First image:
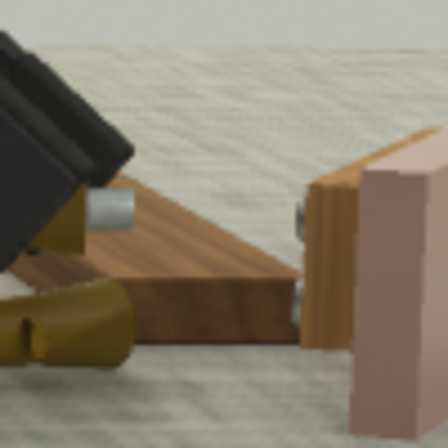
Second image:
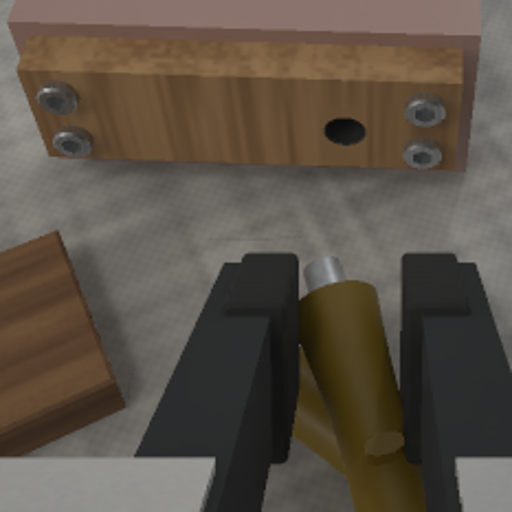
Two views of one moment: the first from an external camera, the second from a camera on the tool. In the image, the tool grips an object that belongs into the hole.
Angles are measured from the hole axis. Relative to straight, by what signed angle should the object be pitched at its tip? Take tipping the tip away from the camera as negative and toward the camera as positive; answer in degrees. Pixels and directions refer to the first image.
+19°
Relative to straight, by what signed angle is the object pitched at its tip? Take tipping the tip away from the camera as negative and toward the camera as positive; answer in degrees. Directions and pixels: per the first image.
-19°
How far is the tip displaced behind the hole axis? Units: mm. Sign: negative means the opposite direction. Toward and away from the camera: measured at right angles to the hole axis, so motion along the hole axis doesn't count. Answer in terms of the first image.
+0.8
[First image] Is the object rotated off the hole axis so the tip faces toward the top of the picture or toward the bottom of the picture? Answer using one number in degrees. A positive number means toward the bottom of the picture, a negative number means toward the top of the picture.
-3
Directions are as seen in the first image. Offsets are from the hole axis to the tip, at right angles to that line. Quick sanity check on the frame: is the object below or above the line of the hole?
Above
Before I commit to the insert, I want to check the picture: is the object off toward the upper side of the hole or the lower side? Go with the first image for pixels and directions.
It's off toward the upper side in the picture.
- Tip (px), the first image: (132, 210)
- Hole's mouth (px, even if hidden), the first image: (336, 259)
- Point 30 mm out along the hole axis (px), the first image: (116, 242)
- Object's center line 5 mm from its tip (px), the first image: (95, 209)
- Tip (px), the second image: (321, 267)
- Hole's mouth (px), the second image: (345, 131)
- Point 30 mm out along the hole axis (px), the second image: (332, 295)
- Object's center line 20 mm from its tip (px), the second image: (362, 398)
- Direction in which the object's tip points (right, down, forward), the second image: [-0.29, -0.73, 0.63]
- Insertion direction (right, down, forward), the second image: [0.04, -0.75, 0.66]
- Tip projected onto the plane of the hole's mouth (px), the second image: (335, 113)
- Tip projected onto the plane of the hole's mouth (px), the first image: (340, 226)
